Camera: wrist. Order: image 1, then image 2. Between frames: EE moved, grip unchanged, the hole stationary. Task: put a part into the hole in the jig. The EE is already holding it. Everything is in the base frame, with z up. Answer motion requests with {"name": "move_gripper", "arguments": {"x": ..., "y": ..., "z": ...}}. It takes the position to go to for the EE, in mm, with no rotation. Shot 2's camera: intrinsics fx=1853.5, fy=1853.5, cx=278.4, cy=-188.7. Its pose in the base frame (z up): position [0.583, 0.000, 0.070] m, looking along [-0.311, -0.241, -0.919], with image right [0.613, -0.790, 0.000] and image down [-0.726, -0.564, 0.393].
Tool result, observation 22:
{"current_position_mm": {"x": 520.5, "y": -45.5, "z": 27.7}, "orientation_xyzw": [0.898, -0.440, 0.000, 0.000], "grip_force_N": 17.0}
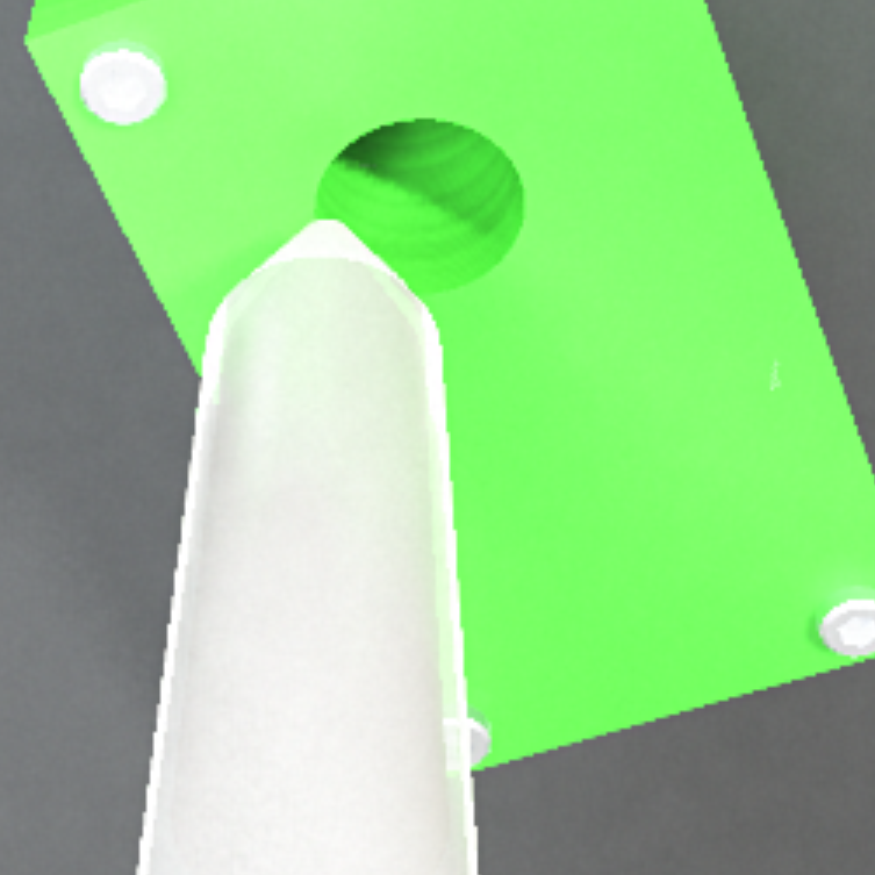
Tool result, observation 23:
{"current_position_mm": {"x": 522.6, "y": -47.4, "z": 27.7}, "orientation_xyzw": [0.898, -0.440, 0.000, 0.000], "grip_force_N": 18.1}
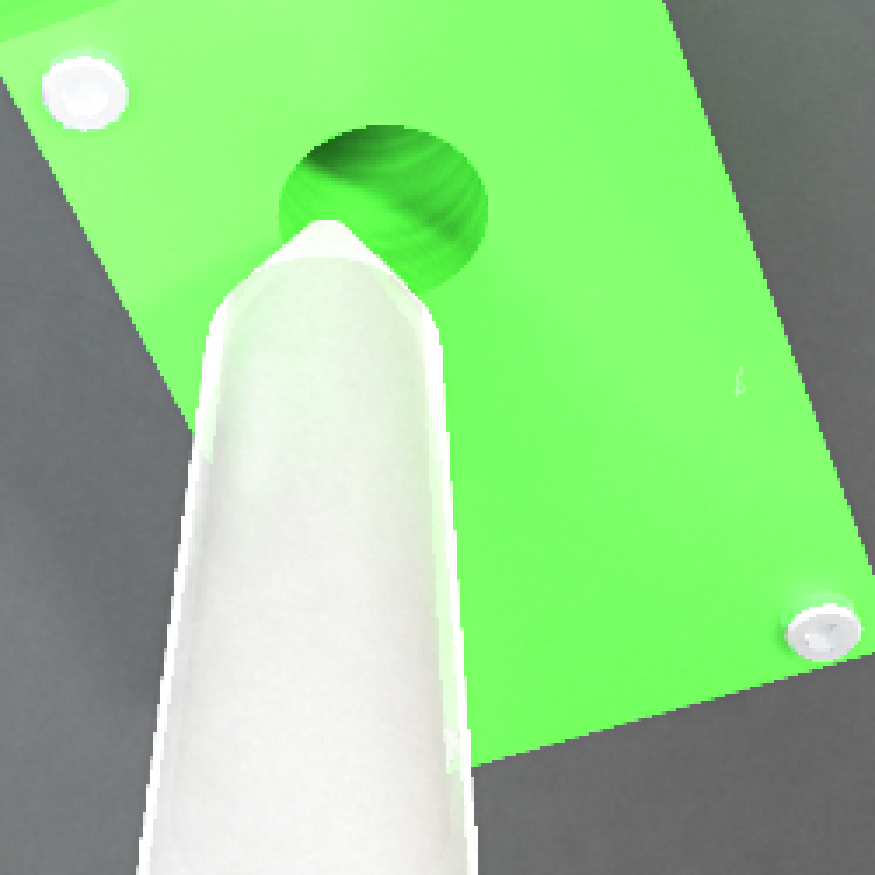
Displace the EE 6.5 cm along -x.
{"name": "move_gripper", "arguments": {"x": 457.6, "y": -47.4, "z": 27.7}}
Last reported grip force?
18.1 N
